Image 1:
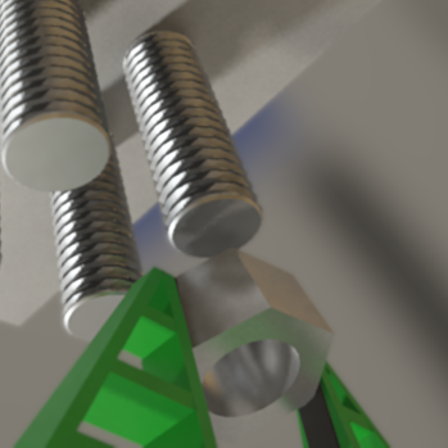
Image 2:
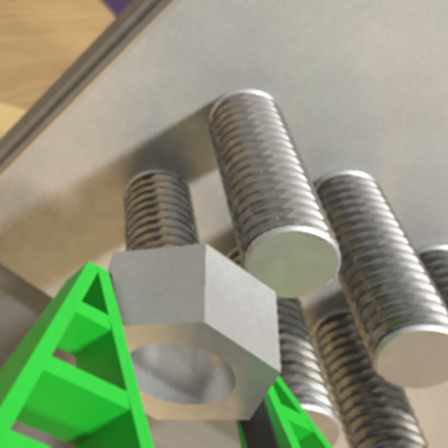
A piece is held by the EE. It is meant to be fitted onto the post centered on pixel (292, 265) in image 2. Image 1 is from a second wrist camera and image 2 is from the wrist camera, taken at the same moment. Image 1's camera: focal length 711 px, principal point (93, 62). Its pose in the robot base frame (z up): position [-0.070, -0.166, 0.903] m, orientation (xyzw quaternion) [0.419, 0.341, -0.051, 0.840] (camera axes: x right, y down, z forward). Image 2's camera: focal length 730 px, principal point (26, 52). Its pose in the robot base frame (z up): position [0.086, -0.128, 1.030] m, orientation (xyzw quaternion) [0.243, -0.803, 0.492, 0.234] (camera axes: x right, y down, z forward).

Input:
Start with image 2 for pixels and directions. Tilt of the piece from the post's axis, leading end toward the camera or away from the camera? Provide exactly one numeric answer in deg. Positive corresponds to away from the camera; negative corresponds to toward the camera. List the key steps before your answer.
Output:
Leading end at (182, 296)
10 mm back along its center line: (179, 352)
If it were straight, that would be at (188, 346)
The difference has a component of 6.8 px away from the camera
At about 4.75 px/mm, that's 6.8 / 4.75 = 1.4 mm
Its tail end leans asin(1.4 / 10) = 8° that way, so its leading end points toward the camera
=> -8
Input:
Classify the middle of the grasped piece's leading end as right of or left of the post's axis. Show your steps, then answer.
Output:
Leading end at (182, 296), post at (292, 265)
Gap along the axis ≈ 4.1 mm
Pushed straight on, it lands at (179, 278)
Its miss has a component of 113.3 px left
Scale that way ≈ 6.16 px/mm
Offset = 113.3 / 6.16 = 18.4 mm
=> left
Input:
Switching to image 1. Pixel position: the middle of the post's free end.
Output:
(108, 319)
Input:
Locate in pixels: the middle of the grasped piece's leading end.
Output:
(215, 313)
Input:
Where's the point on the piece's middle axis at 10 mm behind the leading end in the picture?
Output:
(240, 360)
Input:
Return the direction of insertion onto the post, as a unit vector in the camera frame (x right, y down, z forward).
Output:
[-0.13, -0.61, 0.78]
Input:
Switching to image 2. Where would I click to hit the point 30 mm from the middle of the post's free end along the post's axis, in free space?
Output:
(347, 432)
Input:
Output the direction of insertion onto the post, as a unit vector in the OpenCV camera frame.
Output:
[0.09, -0.45, 0.89]
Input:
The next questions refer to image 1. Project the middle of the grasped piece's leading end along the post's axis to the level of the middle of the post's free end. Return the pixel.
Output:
(209, 293)
